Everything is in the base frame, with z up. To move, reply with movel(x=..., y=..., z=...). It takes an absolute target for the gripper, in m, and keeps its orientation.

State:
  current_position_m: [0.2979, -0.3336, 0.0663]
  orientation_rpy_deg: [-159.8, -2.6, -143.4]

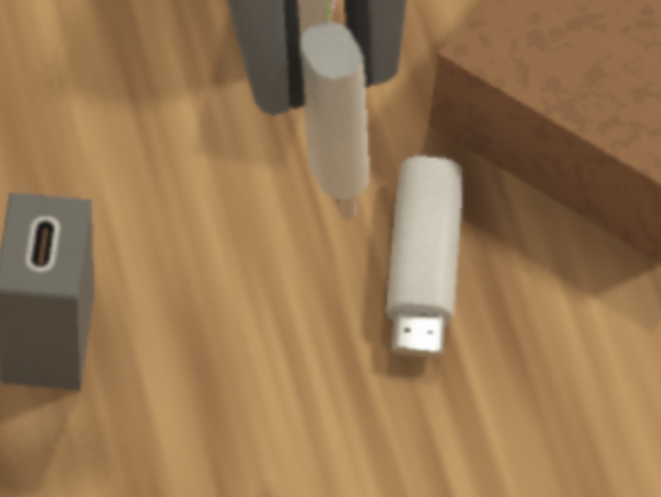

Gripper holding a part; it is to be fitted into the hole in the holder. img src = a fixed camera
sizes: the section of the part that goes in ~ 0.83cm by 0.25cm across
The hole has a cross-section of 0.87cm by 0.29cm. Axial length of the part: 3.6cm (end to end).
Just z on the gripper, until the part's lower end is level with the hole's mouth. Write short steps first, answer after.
Now at [0.2979, -0.3336, 0.0663]
Move by [0.0000, 0.0000, -0.0148]
x: 0.2979 + 0.0000 = 0.2979
y: -0.3336 + 0.0000 = -0.3336
z: 0.0663 - 0.0148 = 0.0515
Final answer: movel(x=0.2979, y=-0.3336, z=0.0515)
